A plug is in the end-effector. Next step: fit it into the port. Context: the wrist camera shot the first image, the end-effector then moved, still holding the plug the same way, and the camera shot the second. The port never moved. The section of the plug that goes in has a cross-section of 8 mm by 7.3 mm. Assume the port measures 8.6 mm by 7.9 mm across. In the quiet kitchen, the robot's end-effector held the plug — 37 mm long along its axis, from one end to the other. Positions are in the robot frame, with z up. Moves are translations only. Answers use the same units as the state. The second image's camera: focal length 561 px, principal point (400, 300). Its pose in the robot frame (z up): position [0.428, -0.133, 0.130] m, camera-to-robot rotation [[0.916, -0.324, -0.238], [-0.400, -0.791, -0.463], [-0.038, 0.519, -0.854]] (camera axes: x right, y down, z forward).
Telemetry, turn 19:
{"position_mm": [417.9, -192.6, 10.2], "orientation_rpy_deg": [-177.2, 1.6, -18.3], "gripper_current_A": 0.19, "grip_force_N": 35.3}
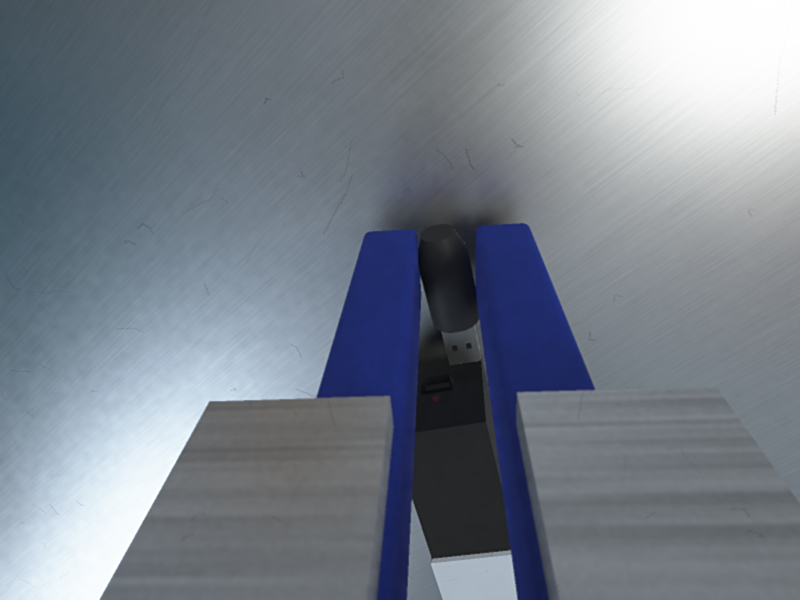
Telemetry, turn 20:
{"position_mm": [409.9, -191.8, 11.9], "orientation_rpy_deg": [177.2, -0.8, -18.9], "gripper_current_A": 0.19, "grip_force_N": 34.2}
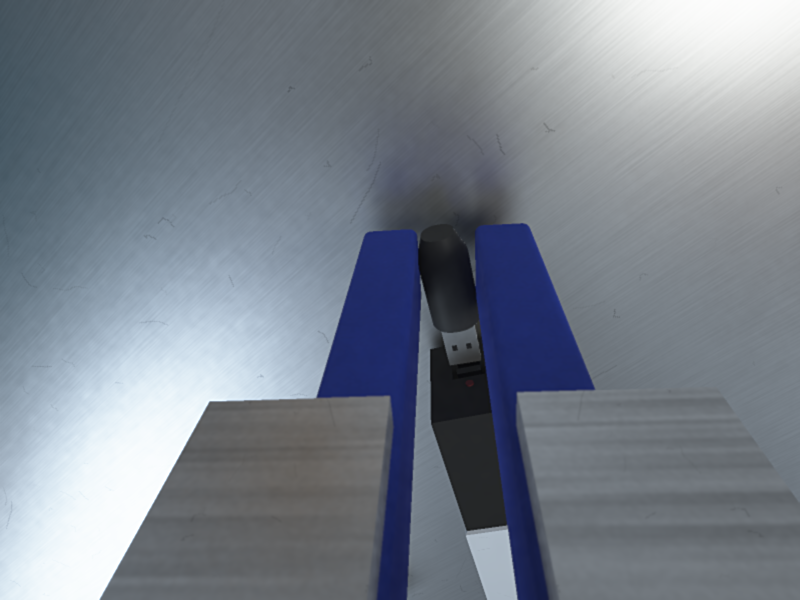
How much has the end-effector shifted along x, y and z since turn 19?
[-8.0, 0.8, 1.7]
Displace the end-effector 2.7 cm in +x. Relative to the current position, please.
[27.0, 0.0, 0.0]
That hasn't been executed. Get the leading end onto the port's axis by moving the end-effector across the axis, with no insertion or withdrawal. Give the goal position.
[409.8, -191.8, 11.9]
